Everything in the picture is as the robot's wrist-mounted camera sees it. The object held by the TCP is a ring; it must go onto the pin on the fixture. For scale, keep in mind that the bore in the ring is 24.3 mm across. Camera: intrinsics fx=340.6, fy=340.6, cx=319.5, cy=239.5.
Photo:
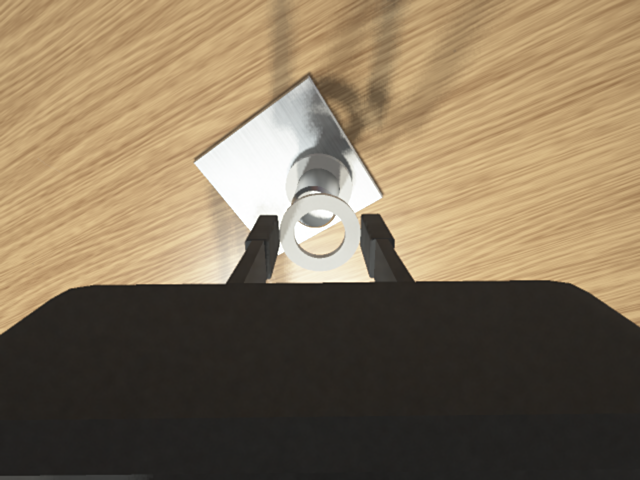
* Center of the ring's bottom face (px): (319, 231)
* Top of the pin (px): (313, 209)
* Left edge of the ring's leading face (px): (280, 224)
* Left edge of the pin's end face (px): (294, 205)
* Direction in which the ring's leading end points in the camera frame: [0.00, -0.36, 0.93]
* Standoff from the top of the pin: 9 mm
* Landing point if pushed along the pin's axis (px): (321, 223)
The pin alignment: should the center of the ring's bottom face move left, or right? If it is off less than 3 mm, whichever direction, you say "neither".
Left
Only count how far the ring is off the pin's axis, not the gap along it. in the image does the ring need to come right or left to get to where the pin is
left
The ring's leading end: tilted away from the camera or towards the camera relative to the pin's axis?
Away
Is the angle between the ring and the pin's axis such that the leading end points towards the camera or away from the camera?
Away
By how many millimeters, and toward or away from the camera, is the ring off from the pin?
7 mm away from the camera.
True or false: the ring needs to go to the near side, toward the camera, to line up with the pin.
True
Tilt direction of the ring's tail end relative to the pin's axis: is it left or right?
Right
